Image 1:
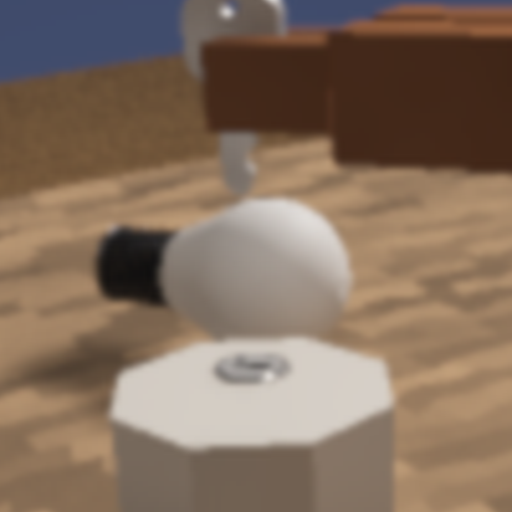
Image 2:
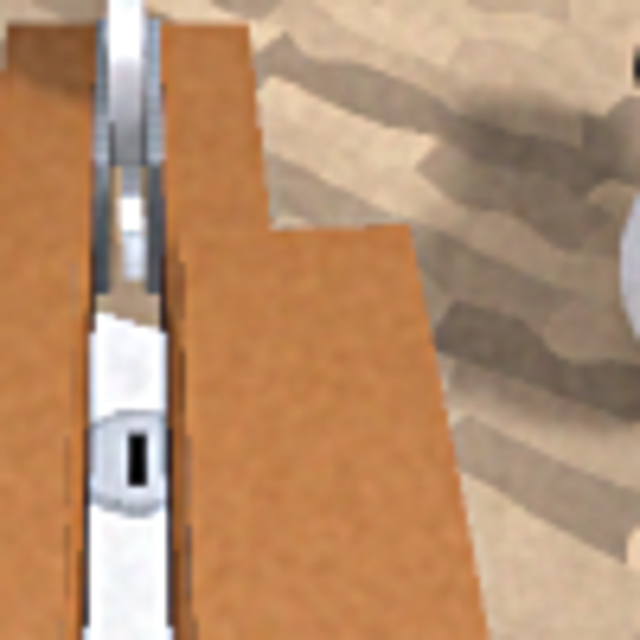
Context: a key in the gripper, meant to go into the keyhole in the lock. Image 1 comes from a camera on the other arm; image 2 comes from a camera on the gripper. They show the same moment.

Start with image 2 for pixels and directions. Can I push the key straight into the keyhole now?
Yes. It's lined up and straight, so push it straight in.

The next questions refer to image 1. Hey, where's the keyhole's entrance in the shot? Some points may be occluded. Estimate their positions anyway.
[252, 365]

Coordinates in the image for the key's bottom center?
[243, 194]

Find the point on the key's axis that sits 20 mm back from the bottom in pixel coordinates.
[238, 107]

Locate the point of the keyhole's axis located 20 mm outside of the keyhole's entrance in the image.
[247, 284]

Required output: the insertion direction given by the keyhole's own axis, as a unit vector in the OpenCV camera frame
[0.06, 0.87, 0.48]

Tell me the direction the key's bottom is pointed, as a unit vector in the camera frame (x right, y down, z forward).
[0.06, 0.87, 0.48]

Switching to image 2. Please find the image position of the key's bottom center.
[134, 270]

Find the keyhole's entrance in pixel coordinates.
[138, 458]

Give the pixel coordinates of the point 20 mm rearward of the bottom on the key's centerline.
[130, 151]

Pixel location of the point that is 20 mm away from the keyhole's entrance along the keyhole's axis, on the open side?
[135, 375]

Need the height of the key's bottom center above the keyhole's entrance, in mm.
41.3

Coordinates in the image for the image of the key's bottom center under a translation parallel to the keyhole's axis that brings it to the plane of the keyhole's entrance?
[139, 459]

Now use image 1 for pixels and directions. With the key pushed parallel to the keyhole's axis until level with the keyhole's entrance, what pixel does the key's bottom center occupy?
[252, 365]

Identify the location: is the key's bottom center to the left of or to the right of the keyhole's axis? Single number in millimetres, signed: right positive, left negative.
+0.2
